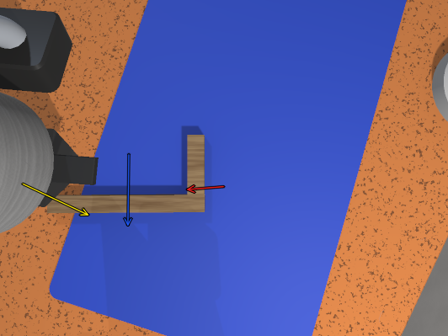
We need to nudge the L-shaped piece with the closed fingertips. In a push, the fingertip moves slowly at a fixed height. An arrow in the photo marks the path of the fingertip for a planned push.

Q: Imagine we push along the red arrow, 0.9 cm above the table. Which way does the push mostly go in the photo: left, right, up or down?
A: left

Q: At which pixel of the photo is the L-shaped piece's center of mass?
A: (146, 192)

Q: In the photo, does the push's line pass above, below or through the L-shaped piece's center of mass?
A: Through it

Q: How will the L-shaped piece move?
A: It slides along with almost no turn.
